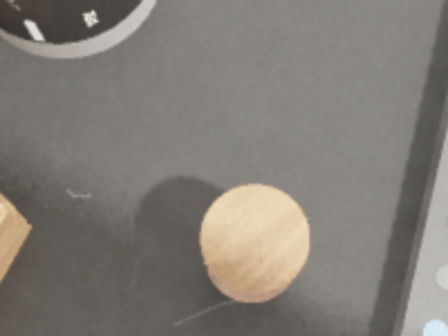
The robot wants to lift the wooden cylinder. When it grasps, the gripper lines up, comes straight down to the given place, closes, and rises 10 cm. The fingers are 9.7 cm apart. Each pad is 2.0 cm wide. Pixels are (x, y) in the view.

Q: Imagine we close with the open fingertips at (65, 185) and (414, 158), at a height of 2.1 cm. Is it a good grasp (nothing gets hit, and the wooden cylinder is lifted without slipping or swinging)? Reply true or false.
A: false
